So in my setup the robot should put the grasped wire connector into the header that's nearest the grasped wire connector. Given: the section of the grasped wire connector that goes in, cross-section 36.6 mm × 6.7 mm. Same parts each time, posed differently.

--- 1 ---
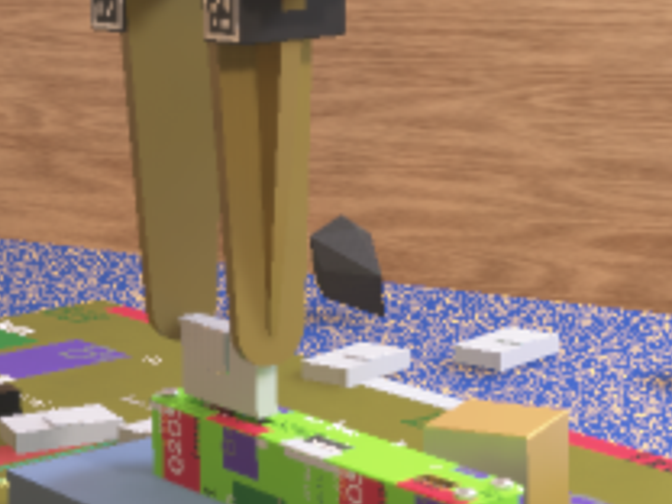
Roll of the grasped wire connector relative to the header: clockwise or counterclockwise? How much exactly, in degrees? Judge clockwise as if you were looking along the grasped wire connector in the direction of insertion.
0.0°
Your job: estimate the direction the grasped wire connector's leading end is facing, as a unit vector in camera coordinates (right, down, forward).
[0.03, 0.99, 0.16]

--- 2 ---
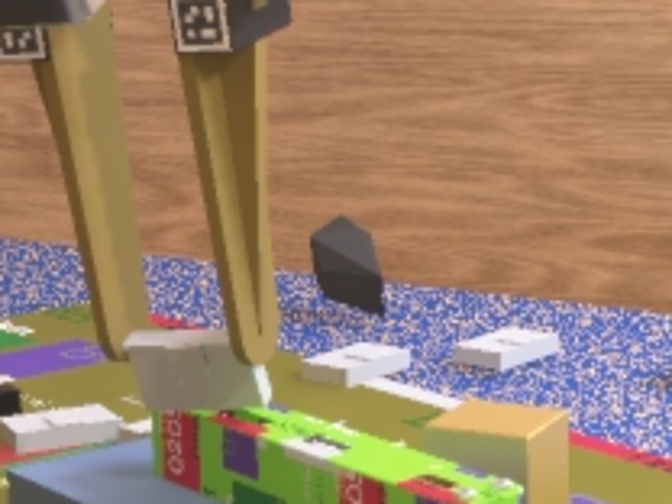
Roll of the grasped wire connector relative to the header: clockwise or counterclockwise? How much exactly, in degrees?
counterclockwise, 33.2°
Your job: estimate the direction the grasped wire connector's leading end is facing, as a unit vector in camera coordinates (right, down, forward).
[0.24, 0.85, 0.47]

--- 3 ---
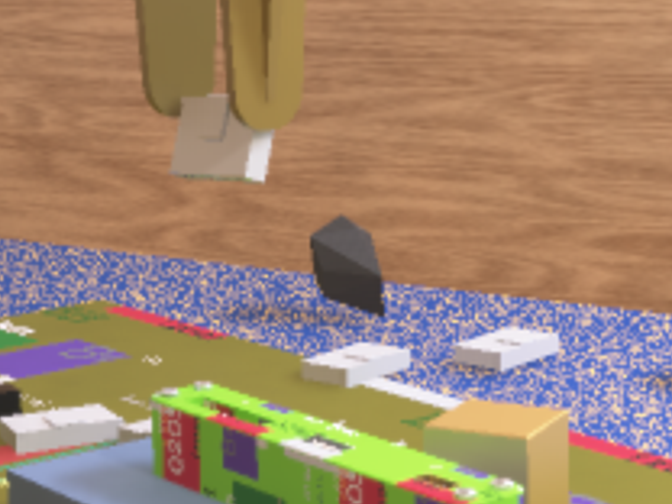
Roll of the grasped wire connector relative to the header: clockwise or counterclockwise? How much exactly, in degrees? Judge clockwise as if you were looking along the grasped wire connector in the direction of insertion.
counterclockwise, 0.1°
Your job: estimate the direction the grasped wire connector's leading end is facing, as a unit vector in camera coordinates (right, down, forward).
[-0.18, 0.98, -0.10]

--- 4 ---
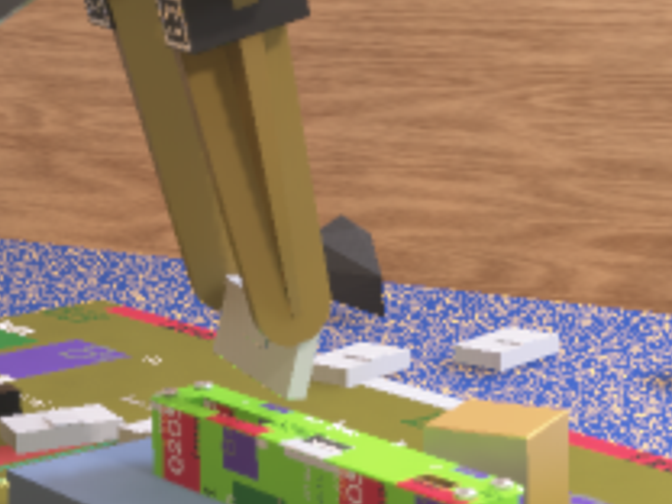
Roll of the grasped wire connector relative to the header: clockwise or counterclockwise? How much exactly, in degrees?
counterclockwise, 0.6°
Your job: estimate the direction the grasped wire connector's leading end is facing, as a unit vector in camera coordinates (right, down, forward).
[-0.21, 0.95, 0.24]

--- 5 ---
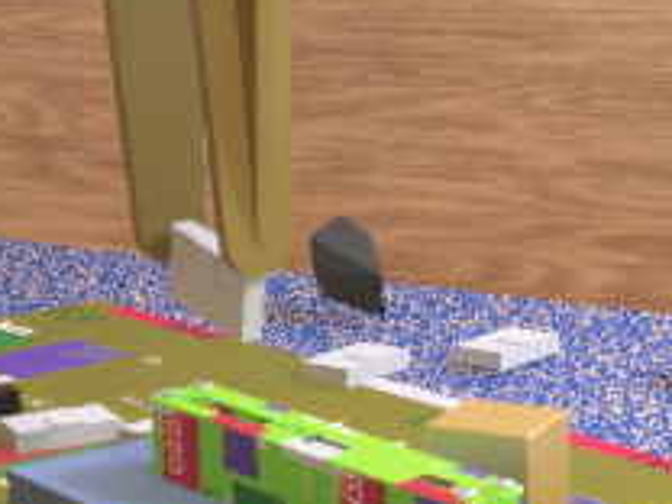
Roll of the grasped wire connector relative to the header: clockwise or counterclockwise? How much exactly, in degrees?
0.0°
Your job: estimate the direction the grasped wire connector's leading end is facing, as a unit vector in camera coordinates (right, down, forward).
[-0.06, 0.94, 0.34]
